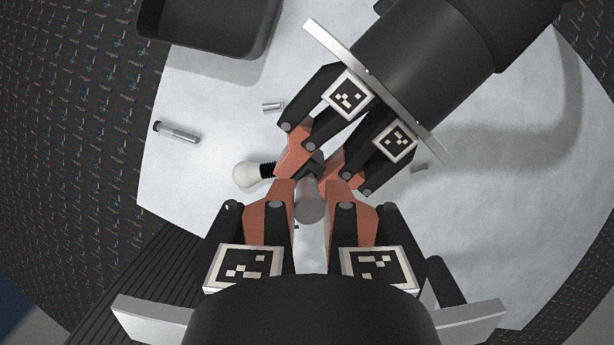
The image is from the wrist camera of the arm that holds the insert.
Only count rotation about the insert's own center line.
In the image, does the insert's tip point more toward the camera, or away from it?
Away
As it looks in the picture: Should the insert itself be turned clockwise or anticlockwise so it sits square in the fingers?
Clockwise
